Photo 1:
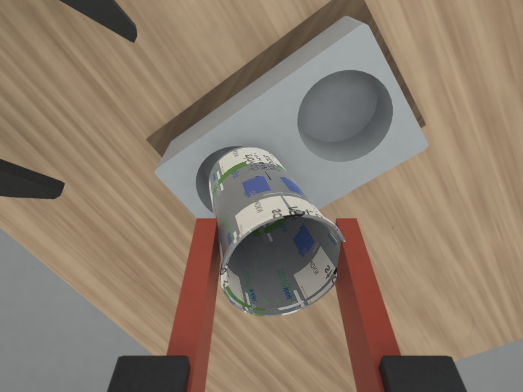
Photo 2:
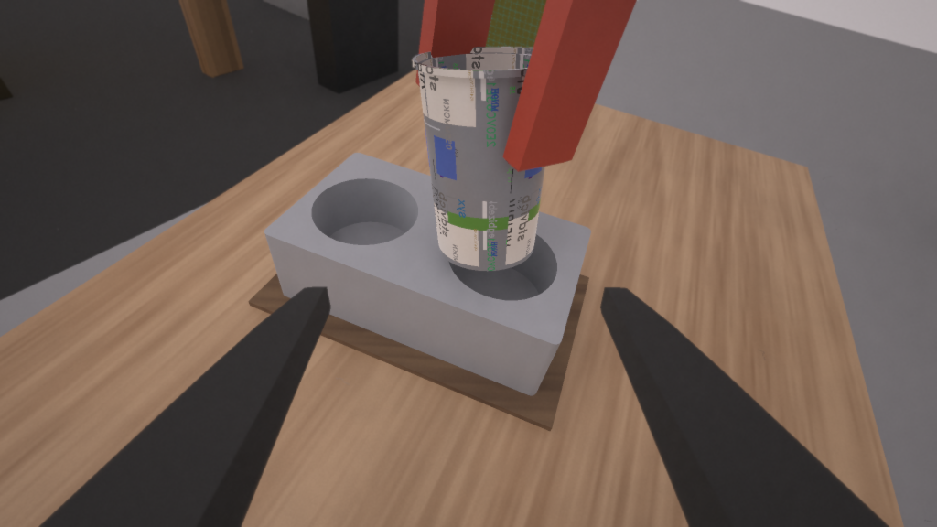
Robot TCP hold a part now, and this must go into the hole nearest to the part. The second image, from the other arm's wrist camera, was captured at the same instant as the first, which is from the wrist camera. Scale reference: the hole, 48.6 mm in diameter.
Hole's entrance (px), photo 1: x=238, y=185
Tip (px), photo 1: x=246, y=180
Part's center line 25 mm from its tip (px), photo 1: x=256, y=204
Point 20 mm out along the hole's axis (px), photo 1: x=236, y=204
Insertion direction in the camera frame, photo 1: [0.00, -0.51, 0.86]
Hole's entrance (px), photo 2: x=502, y=257
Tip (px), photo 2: x=486, y=243
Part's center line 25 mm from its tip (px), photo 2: x=486, y=189
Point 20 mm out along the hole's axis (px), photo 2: x=511, y=222
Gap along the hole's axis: 7.3 mm
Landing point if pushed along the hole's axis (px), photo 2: x=483, y=255
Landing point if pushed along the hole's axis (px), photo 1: x=246, y=174
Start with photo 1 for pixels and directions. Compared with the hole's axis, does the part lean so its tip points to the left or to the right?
Left
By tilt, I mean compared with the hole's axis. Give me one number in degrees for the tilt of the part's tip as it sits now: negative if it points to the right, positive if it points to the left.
+14.0°
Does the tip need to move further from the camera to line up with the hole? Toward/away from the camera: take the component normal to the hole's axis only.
Yes
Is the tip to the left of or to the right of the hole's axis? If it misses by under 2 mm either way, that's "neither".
Right
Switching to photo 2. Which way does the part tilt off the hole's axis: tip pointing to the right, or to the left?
Right
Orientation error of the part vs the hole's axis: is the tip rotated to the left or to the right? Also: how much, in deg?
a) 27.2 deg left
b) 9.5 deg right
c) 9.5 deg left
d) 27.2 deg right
b
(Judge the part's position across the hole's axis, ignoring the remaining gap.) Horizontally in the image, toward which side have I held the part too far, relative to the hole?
The left.
